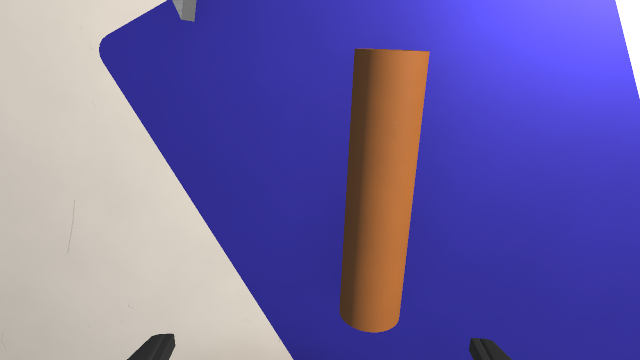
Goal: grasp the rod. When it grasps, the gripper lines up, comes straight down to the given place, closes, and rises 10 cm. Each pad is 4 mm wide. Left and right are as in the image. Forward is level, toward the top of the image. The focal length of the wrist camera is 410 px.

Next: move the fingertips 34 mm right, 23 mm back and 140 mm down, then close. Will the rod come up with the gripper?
Yes
